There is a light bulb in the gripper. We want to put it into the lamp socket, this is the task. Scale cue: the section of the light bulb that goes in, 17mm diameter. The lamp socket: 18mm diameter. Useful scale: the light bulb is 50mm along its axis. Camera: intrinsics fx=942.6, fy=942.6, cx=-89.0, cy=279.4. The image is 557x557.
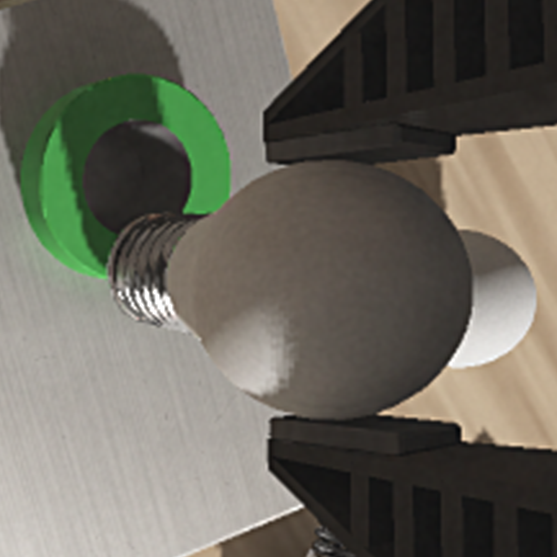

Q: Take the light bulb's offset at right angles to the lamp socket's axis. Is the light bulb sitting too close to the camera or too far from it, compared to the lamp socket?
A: Too far

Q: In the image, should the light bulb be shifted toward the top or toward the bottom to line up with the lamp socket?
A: Toward the top

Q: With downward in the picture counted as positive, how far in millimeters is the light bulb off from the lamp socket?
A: +13 mm

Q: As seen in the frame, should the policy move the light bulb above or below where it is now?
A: Above

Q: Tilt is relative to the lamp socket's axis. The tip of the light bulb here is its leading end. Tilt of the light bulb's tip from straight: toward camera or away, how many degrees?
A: Toward, 5°

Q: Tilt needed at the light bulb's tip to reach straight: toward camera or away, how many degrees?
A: Away, 5°

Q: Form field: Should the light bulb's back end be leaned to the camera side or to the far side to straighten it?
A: The back end should be leaned 5° to the camera side.
